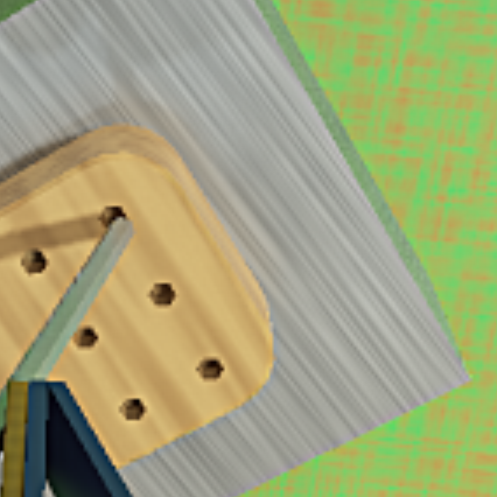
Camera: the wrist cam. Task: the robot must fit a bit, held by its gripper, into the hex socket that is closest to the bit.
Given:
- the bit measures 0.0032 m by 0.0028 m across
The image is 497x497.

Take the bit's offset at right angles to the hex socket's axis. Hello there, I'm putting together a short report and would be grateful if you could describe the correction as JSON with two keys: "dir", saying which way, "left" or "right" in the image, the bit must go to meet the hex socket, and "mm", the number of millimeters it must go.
{"dir": "left", "mm": 1.2}

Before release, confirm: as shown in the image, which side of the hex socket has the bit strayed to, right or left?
Right

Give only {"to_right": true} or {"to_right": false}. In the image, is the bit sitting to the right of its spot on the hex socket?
{"to_right": true}

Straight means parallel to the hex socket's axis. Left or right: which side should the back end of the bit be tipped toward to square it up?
Right

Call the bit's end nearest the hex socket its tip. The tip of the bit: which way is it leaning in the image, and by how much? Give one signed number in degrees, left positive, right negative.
-11°
